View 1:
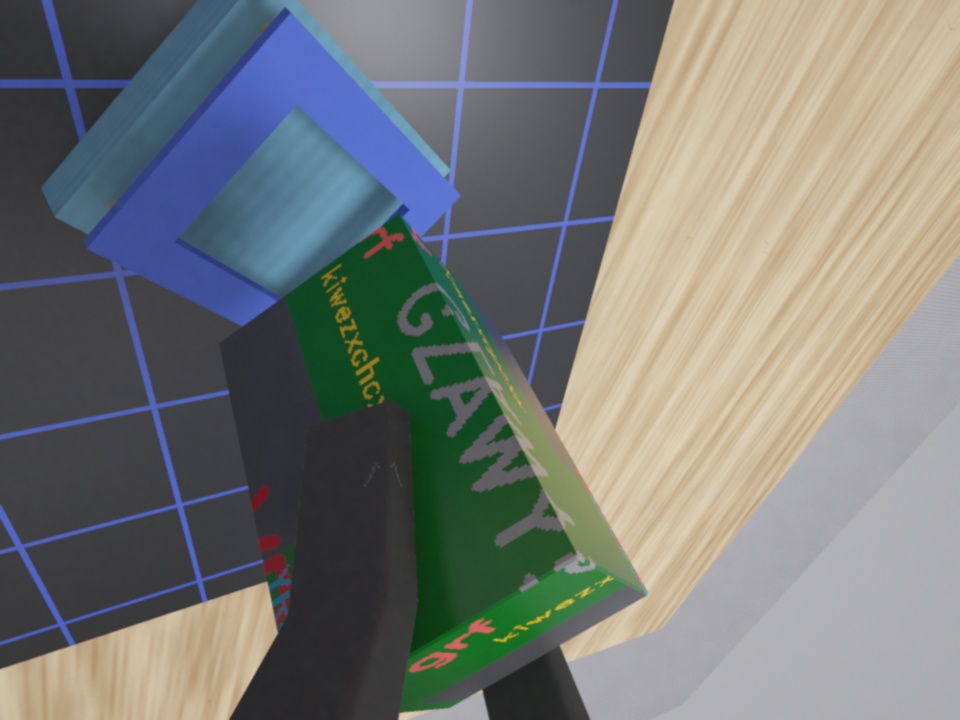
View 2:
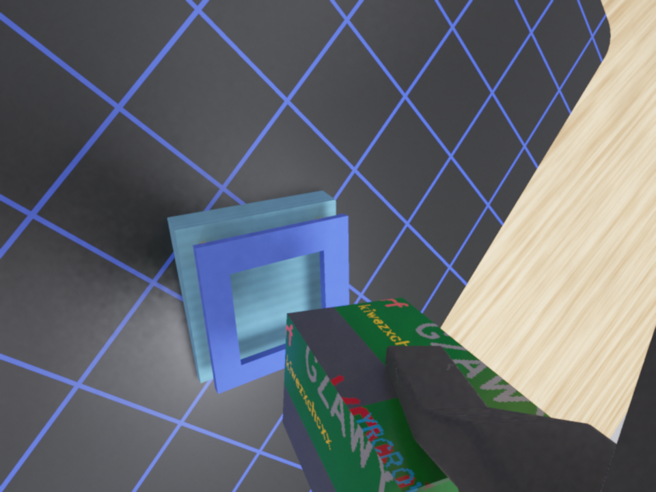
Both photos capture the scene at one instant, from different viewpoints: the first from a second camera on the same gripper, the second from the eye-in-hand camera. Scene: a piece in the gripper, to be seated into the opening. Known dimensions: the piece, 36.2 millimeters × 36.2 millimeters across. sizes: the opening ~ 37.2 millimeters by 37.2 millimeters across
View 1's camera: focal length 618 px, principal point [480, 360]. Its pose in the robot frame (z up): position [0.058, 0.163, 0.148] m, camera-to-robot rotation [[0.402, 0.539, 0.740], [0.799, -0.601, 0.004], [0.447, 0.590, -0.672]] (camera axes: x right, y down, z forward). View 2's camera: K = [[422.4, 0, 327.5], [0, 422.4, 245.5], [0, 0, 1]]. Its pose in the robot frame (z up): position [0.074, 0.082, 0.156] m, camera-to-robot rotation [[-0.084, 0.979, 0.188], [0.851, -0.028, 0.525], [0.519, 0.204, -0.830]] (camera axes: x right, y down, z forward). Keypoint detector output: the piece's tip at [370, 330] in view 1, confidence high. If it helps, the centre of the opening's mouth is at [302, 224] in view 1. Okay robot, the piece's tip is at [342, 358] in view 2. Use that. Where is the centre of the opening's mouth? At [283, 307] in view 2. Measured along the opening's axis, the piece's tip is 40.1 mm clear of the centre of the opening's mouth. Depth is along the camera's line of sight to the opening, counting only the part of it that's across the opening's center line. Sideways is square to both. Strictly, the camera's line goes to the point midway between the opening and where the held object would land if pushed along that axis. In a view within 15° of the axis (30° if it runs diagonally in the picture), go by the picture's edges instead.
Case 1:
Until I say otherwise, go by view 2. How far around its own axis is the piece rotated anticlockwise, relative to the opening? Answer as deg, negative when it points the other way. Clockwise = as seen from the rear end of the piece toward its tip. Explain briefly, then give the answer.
Across its tip, its midline runs from [284, 369] to [394, 348]
Matched to the opening, that would run from [284, 375] to [395, 343]
So it's rolled about 6° clockwise
So: -6
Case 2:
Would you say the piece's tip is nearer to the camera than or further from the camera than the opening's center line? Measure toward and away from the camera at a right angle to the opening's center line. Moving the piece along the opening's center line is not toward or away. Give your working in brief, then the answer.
View 2: tip at [342, 358], opening at [283, 307]
View 1: tip at [370, 330], opening at [302, 224]
Let g be the gap along the axis, d the offset away from view 2's camera, and s the offset downward in view 2
s ≈ -0.8 mm
In view 2 it looks 23.5 mm out along the axis: 0.6 g + 0.8 d = 23.5
In view 1 it looks -0.2 mm across the axis (right is positive): 0.81 d - 0.58 s = -0.2
Solving: g = 40.3 mm, d = -0.8 mm
So: Nearer
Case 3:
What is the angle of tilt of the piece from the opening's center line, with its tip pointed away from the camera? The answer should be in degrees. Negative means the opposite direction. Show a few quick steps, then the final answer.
Tip at [342, 358]
30 mm back along its center line: [395, 429]
If it were straight, that would be at [410, 421]
The difference has a component of 6.3 px nearer to the camera
At about 2.38 px/mm, that's 6.3 / 2.38 = 2.6 mm
Its rear end leans asin(2.6 / 30) = 5° that way, so its tip points further from the camera
So: 5
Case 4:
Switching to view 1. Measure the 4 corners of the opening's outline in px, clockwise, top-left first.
[296, 104], [409, 209], [306, 317], [174, 242]
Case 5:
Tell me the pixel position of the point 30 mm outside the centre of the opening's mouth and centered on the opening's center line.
[353, 301]
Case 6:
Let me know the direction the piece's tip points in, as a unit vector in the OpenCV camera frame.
[-0.38, -0.73, 0.57]
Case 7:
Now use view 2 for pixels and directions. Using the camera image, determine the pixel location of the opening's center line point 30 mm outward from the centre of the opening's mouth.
[324, 345]
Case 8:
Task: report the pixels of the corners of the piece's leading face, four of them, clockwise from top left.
[286, 312], [401, 296], [388, 396], [282, 421]
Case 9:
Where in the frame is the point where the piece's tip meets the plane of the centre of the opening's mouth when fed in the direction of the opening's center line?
[283, 304]
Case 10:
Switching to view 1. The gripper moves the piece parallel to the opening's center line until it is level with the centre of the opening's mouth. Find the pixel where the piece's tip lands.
[299, 221]
